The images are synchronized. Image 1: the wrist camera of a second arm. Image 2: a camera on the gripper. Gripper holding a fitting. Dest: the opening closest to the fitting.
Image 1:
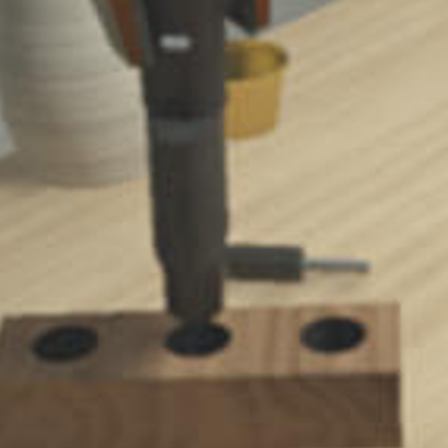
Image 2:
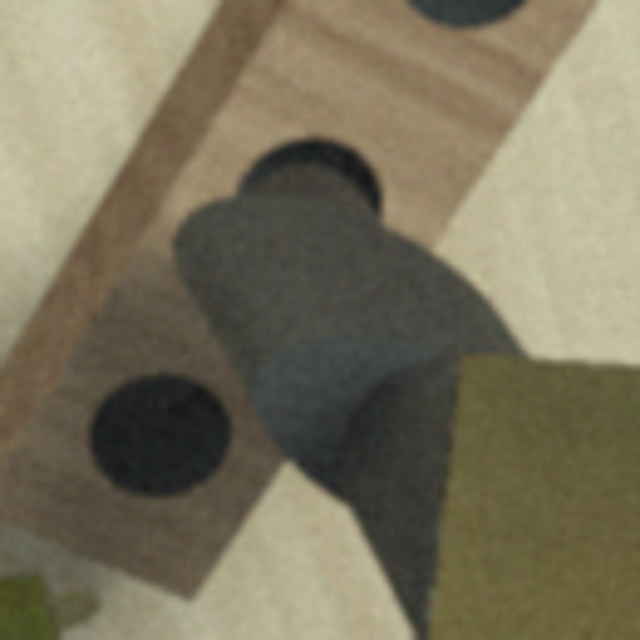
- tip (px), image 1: [195, 305]
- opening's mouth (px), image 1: [198, 339]
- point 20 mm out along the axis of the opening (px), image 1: [186, 260]
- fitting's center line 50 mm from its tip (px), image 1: [184, 91]
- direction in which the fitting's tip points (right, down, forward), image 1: [-0.03, 0.69, 0.72]
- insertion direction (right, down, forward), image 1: [0.06, 0.72, 0.69]
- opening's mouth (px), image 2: [308, 207]
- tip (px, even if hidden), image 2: [300, 228]
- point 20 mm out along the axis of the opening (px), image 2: [339, 295]
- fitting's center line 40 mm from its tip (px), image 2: [413, 406]
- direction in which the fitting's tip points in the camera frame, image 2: [-0.16, -0.39, 0.91]
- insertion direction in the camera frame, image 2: [-0.08, -0.44, 0.89]
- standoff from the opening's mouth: 7 mm
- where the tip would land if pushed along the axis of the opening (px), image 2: [289, 197]
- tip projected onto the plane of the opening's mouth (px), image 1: [199, 333]
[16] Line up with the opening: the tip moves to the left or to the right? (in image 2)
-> right
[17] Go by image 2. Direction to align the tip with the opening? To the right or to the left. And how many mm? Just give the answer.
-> right, 1 mm
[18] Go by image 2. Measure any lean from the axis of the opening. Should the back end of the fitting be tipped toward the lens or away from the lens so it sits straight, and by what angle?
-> Away from the lens, 2°
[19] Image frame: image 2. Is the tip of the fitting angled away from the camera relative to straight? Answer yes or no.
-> yes
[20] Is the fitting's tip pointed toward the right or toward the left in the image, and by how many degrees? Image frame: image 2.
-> Toward the left, 6°
